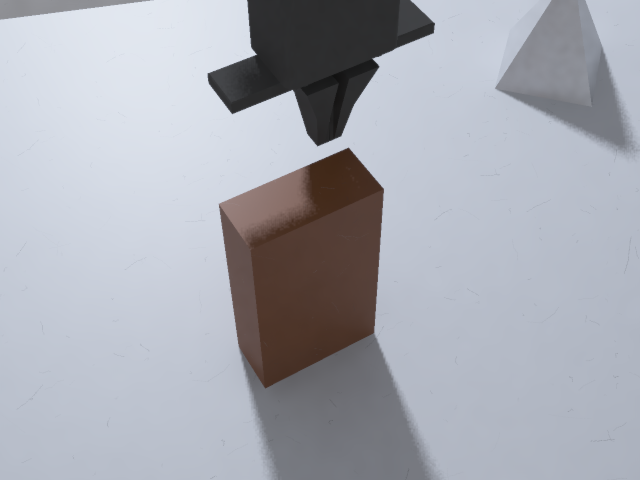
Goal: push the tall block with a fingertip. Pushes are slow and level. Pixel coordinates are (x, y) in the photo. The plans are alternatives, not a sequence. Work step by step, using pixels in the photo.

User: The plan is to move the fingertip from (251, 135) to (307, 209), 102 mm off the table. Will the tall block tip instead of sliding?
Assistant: Center of mass: (304, 275)
The push is 102 mm up, and the edge of the base is 14 mm past the center of mass.
Tipping takes table friction over about 0.1, and most tables have more.
Answer: Yes

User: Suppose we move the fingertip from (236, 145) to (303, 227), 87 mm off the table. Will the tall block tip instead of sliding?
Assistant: Center of mass: (304, 275)
The push is 87 mm up, and the edge of the base is 14 mm past the center of mass.
Tipping takes table friction over about 0.2, and most tables have more.
Answer: Yes.
